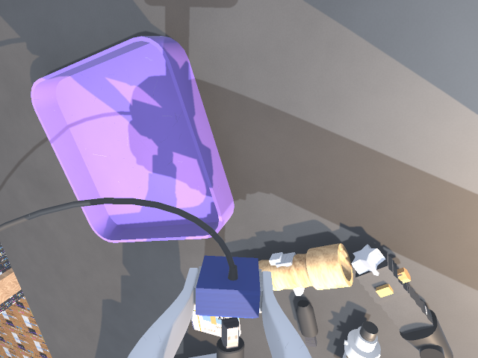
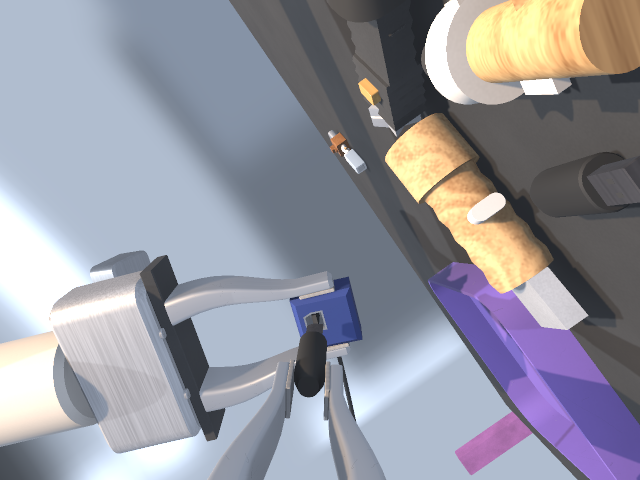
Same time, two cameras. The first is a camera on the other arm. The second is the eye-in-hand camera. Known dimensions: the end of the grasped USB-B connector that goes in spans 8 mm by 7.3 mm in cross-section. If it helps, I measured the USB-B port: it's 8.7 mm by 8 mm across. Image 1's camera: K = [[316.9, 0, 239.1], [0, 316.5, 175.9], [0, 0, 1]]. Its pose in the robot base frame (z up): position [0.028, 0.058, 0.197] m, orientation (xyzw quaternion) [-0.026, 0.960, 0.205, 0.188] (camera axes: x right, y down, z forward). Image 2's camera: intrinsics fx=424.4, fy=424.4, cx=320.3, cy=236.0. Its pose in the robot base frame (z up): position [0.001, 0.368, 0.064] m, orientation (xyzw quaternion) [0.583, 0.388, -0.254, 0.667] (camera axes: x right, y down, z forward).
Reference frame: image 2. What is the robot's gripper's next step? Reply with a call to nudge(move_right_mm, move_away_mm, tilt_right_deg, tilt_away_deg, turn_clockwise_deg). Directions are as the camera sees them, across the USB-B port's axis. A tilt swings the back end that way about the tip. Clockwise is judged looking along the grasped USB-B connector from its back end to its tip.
nudge(-0.4, 0.1, 1, 1, -17)
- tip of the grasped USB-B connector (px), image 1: (231, 322)
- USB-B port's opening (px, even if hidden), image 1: (231, 307)
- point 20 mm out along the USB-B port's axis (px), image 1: (230, 342)
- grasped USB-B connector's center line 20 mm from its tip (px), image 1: (230, 356)
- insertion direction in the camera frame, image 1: [0.04, -0.97, -0.25]
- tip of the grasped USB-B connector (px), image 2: (314, 331)
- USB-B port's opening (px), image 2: (315, 321)
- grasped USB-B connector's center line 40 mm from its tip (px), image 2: (308, 384)
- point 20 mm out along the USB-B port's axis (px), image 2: (312, 344)
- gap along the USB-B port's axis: 8.9 mm
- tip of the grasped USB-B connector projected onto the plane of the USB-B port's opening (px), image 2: (315, 321)
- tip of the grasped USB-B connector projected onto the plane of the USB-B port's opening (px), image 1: (231, 306)
